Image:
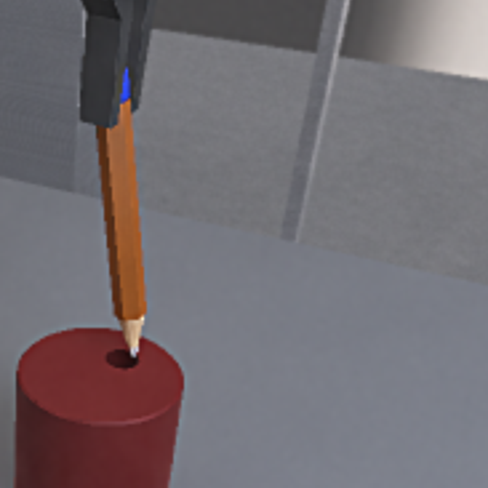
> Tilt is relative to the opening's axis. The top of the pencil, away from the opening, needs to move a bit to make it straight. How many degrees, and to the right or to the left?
10° to the right
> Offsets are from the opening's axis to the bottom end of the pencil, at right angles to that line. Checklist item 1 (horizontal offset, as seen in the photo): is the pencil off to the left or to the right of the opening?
Right
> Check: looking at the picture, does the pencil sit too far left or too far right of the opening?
Too far right
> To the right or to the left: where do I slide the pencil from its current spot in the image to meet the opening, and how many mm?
To the left, 3.5 mm
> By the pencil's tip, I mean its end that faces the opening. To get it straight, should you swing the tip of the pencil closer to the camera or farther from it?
farther
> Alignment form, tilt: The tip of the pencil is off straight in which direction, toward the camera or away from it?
The tip is off straight by 4° toward the camera.
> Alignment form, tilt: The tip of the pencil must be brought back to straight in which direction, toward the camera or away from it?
The tip must be brought back 4° away from the camera.
